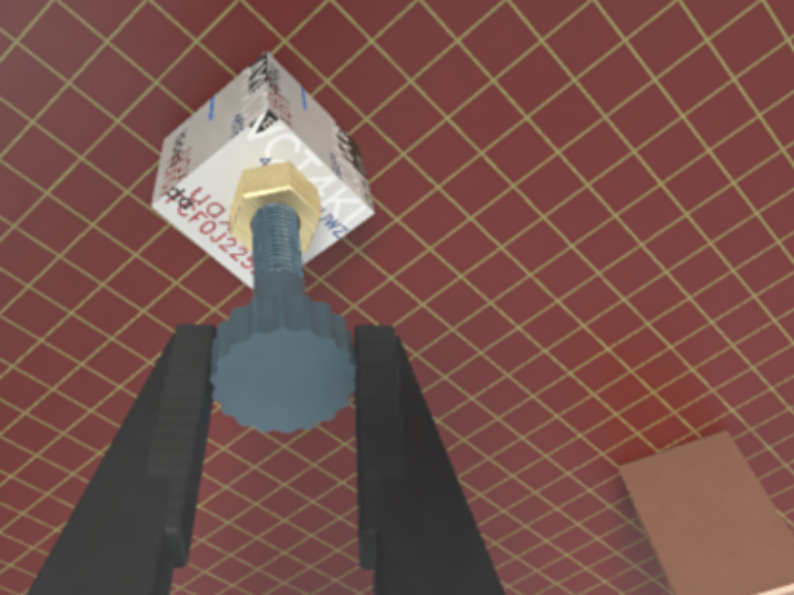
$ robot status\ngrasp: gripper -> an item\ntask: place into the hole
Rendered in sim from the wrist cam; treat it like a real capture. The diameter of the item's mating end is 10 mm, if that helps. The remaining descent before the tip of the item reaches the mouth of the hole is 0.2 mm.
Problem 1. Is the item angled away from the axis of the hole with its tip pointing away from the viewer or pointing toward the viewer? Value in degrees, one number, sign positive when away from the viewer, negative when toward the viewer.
0
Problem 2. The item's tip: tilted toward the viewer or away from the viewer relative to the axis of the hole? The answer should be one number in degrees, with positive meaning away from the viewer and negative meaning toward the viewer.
0
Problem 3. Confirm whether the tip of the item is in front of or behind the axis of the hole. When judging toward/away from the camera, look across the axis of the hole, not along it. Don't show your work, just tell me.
in front
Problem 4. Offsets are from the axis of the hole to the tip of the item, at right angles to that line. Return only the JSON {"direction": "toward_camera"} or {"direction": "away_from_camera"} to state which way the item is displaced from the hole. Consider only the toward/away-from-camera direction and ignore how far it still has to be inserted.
{"direction": "toward_camera"}
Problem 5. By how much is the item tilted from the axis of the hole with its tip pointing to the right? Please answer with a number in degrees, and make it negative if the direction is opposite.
-1
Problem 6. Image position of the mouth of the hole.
[275, 225]
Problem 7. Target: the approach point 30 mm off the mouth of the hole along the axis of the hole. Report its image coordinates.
[279, 319]
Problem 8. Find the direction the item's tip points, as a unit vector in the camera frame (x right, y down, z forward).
[-0.08, -0.57, 0.82]
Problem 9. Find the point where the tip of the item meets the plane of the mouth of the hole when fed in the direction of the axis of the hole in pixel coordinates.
[274, 220]
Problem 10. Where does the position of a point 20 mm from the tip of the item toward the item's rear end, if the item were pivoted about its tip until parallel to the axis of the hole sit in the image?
[277, 280]
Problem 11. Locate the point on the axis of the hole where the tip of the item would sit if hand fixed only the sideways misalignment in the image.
[275, 225]
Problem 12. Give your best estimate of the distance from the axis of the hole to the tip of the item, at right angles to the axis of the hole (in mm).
1.2
